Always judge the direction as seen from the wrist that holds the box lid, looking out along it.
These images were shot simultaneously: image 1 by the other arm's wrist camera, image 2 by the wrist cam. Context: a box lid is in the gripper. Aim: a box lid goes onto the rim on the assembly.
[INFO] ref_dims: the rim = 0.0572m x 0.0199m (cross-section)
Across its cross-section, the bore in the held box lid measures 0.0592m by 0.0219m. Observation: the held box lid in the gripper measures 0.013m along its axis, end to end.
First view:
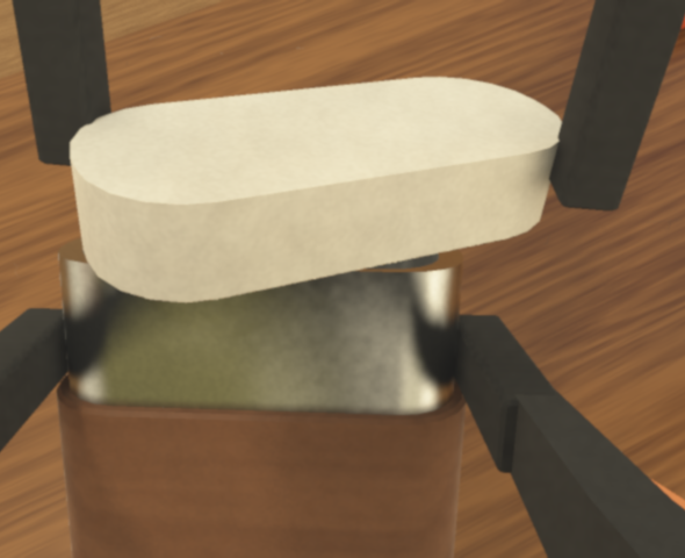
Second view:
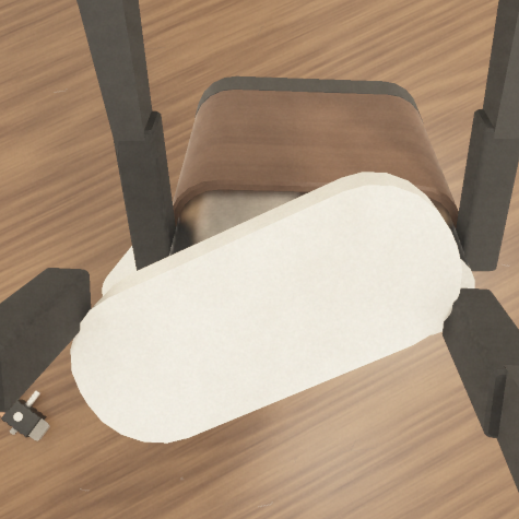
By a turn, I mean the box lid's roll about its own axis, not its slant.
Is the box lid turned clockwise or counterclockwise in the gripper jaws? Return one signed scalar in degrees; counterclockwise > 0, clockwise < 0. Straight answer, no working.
+28
